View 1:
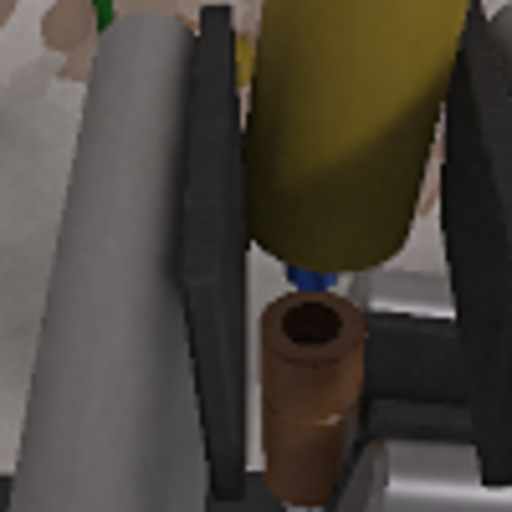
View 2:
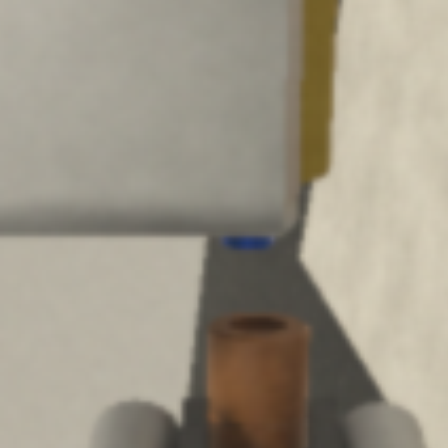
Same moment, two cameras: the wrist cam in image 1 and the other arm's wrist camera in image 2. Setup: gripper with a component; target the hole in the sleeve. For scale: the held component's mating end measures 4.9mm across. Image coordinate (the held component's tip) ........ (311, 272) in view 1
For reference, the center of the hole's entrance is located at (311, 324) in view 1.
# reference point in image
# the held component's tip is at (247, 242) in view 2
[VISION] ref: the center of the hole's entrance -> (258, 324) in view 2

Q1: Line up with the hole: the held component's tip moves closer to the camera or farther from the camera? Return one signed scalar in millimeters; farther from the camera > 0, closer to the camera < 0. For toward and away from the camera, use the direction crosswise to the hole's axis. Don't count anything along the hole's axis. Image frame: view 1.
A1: +1
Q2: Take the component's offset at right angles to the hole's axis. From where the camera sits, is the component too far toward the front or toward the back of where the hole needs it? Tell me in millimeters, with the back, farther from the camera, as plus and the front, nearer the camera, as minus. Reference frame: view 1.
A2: -1 mm
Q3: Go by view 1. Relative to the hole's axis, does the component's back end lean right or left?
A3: right
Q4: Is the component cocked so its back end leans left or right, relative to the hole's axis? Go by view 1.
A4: right
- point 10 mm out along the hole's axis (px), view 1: (312, 246)
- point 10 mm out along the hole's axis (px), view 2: (260, 220)
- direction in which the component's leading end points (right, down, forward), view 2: [-0.01, 0.89, 0.45]
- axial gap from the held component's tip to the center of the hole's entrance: 8 mm
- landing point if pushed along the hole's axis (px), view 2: (246, 323)
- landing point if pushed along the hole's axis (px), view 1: (310, 333)
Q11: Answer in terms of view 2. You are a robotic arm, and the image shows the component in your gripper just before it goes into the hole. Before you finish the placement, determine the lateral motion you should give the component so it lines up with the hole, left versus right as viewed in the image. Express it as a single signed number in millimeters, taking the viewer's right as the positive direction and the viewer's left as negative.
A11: +1 mm
